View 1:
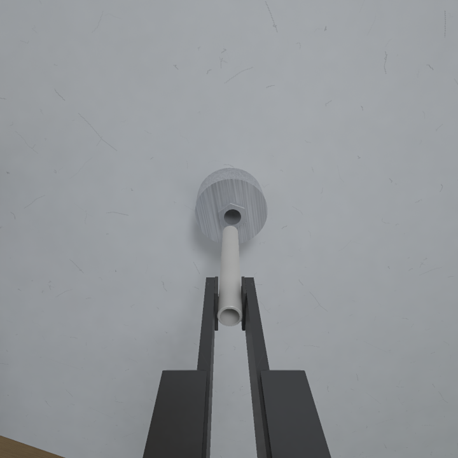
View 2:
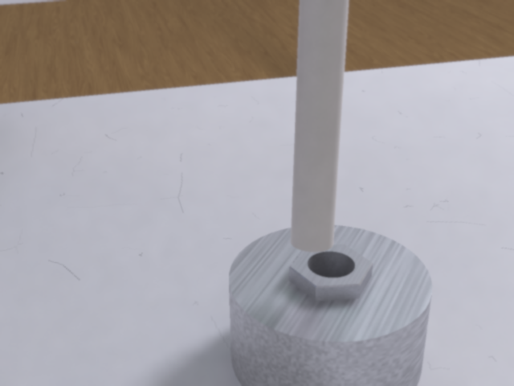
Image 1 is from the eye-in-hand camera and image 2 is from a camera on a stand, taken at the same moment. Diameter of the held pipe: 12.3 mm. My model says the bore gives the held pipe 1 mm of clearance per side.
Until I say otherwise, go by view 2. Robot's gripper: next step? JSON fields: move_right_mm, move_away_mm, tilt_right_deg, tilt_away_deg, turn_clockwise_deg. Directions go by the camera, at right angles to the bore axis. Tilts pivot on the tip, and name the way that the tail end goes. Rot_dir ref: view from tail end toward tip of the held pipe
{"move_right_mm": 5.9, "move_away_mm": 6.5, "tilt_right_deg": -1, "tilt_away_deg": -6, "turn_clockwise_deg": 0}
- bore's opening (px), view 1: [232, 217]
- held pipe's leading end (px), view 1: [230, 232]
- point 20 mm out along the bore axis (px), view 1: [233, 228]
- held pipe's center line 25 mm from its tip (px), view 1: [230, 246]
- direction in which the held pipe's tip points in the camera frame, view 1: [0.02, -0.38, 0.92]
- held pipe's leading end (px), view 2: [311, 242]
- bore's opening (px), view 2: [331, 264]
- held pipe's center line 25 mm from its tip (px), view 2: [316, 159]
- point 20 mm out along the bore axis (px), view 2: [334, 206]
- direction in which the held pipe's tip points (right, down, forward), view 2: [-0.01, 0.93, 0.37]
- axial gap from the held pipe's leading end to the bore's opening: 11.4 mm
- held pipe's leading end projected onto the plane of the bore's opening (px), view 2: [310, 275]
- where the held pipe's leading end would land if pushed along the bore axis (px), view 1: [229, 226]
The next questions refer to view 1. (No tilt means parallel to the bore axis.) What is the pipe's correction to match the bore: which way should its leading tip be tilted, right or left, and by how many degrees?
Left, 1.8 degrees
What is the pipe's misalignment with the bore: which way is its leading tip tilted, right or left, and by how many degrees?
Right, 1.8 degrees
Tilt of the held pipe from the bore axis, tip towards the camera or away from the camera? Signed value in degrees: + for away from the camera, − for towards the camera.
6.0
